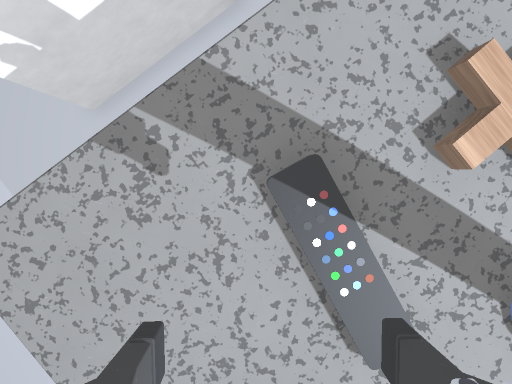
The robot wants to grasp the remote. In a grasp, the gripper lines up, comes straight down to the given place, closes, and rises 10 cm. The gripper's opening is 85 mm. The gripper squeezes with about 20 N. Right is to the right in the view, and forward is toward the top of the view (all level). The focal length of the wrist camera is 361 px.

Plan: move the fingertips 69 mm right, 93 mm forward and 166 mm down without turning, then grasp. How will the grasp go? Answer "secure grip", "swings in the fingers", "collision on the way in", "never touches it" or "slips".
never touches it

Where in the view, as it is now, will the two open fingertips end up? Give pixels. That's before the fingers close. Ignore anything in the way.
(293, 139) and (394, 138)

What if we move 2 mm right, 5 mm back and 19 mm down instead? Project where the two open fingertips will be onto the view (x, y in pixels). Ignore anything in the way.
(179, 335) and (369, 333)

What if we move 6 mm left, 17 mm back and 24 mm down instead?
(164, 358) and (349, 355)
